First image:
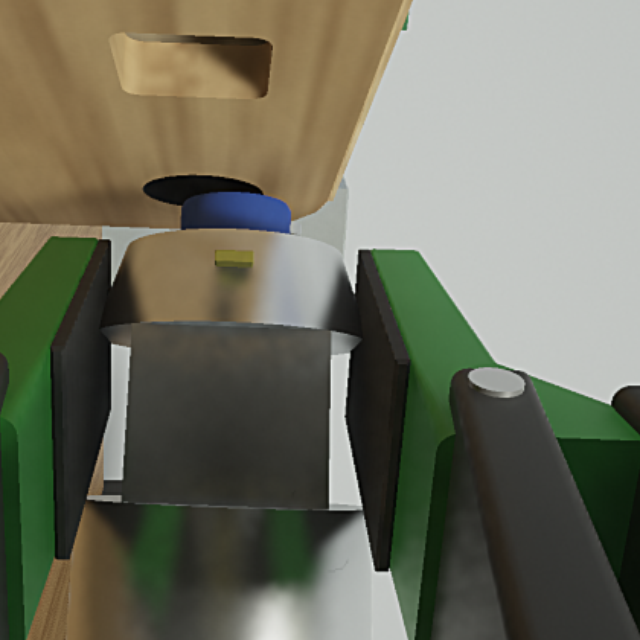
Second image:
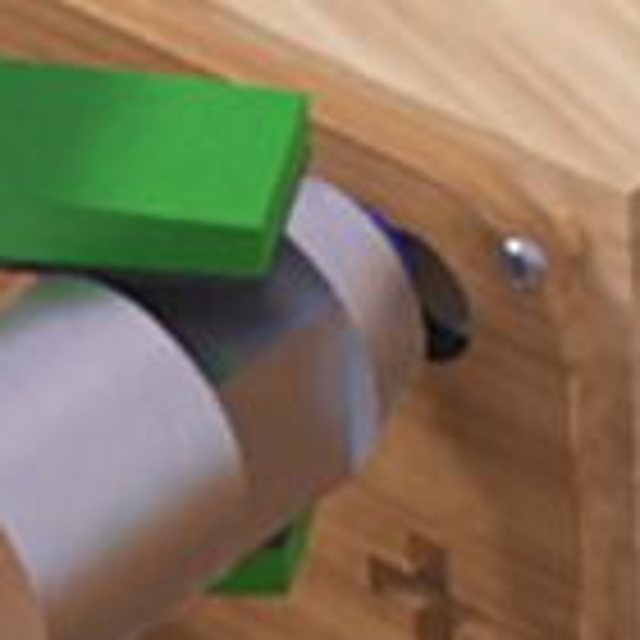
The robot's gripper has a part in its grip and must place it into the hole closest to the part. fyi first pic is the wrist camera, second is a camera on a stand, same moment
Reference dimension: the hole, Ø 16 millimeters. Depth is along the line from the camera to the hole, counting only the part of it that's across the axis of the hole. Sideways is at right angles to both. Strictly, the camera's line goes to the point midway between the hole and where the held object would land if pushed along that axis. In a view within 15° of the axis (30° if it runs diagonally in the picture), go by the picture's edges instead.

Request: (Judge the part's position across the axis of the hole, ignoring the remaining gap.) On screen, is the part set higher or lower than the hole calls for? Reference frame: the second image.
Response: higher
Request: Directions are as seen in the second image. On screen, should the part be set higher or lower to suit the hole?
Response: lower
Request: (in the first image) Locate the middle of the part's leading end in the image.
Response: x=236, y=206
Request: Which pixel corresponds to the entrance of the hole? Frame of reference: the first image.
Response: x=203, y=192
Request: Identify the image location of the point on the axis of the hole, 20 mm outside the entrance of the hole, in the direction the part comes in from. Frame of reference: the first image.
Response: x=196, y=343
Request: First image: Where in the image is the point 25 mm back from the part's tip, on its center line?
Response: x=228, y=403
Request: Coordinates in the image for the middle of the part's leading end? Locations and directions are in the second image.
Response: x=366, y=258
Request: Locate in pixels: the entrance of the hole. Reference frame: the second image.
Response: x=413, y=294
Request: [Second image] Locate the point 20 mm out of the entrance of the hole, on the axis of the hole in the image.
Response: x=282, y=387
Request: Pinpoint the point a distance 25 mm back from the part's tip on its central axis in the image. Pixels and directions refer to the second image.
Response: x=200, y=374
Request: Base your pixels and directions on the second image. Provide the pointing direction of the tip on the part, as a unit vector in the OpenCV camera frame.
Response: [0.68, -0.45, 0.58]
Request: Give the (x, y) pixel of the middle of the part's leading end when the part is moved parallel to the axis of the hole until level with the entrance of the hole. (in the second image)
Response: x=384, y=246
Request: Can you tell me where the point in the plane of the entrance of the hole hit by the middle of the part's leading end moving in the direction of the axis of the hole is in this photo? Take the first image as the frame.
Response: x=237, y=186
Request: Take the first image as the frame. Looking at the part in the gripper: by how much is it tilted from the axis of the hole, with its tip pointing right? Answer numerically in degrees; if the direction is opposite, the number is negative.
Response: 0.0
